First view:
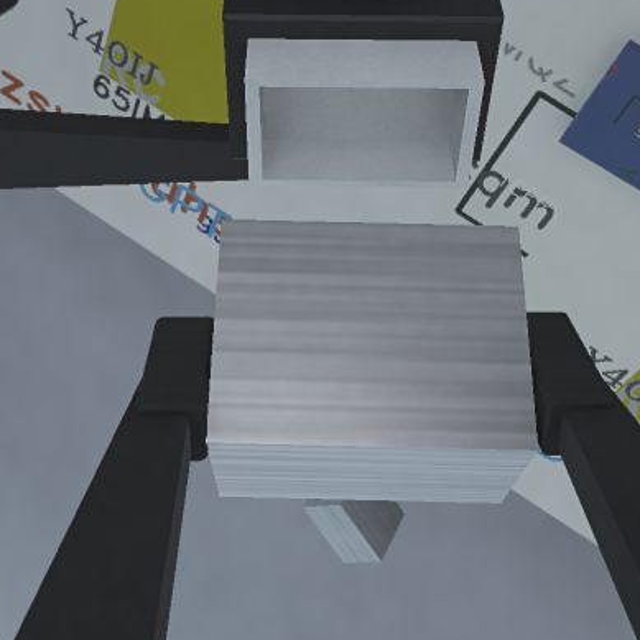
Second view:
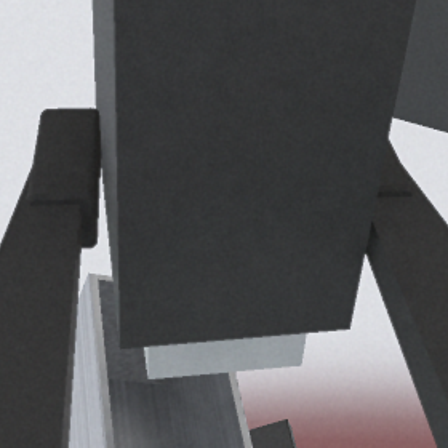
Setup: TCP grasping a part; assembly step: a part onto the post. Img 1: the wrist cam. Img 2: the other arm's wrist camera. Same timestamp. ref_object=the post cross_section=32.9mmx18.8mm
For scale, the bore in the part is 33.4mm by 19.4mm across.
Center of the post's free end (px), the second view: (204, 269)
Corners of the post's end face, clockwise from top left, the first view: (244, 79), (484, 81), (467, 187), (249, 185)
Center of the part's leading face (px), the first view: (364, 264)

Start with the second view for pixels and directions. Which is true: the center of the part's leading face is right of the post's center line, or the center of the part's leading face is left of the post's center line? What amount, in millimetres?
Left, 4.3 mm
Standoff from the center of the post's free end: 21.9 mm
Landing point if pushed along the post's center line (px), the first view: (359, 160)
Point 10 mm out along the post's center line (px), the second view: (201, 317)
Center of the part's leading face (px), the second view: (169, 373)
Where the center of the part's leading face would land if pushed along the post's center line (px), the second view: (172, 272)

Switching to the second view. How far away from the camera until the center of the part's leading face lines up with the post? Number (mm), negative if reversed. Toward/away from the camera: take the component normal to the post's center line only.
+0.9

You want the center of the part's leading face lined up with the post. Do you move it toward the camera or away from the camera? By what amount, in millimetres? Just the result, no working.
Away, 0.9 mm
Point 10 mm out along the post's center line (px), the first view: (363, 180)

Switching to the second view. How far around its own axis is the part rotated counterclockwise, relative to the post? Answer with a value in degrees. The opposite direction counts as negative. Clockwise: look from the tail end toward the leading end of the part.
0

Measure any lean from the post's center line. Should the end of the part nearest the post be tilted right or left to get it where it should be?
left
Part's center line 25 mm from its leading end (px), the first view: (365, 447)

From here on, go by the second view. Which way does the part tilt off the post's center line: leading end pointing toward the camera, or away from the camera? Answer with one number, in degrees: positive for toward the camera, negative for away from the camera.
-4

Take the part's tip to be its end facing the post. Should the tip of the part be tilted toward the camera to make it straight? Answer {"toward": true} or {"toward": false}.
{"toward": true}

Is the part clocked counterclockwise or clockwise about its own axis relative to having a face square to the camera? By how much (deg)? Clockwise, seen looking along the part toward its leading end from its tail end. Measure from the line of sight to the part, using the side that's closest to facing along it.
Clockwise, 29°
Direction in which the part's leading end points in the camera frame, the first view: [0.02, -0.89, 0.45]
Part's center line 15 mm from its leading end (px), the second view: (139, 433)
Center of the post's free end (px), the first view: (361, 136)

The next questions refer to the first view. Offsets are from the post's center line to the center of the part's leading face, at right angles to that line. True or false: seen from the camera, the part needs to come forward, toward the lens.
True

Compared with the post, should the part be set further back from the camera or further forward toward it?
Further forward
